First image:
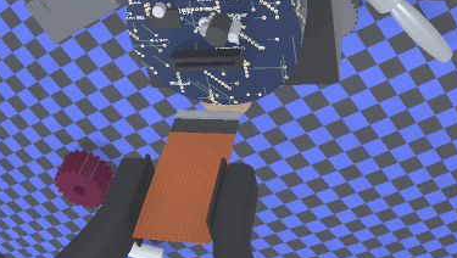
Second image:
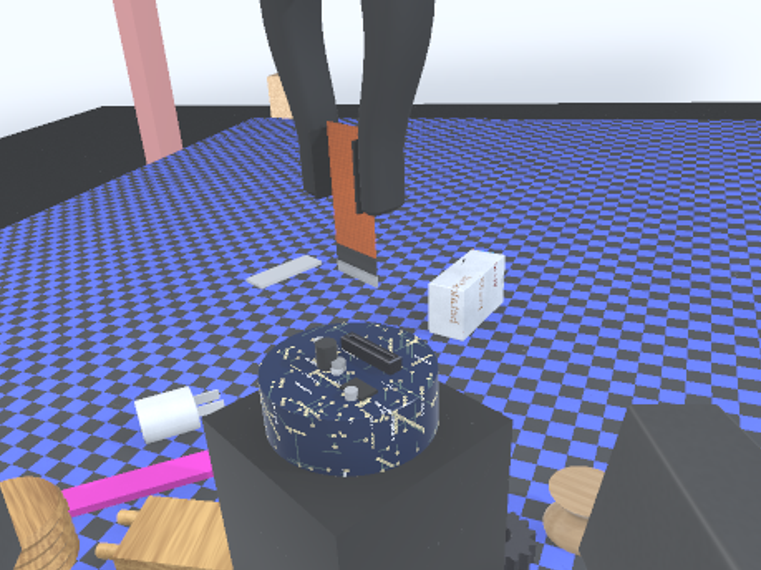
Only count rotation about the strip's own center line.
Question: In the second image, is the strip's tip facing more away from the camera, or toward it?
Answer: away
